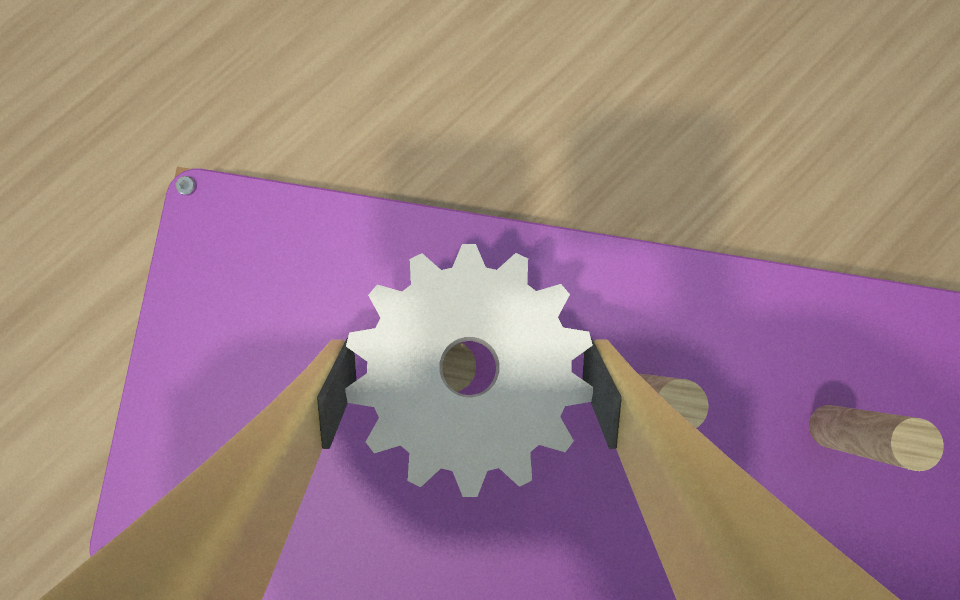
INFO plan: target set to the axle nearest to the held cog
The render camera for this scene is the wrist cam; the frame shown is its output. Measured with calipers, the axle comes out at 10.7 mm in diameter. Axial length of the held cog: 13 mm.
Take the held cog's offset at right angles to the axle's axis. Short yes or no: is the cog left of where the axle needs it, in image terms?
No
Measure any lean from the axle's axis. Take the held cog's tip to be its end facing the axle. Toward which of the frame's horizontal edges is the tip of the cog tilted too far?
Toward the bottom edge
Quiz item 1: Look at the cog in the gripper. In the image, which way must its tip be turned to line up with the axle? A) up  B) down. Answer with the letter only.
A
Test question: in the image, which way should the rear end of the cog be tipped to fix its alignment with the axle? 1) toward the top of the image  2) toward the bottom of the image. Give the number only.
2
